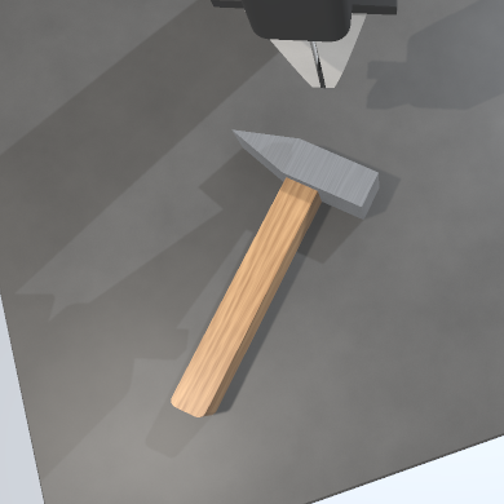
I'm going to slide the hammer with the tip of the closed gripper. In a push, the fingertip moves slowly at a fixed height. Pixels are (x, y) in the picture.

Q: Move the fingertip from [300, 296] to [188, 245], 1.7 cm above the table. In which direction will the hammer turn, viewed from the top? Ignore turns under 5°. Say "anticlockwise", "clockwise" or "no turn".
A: clockwise
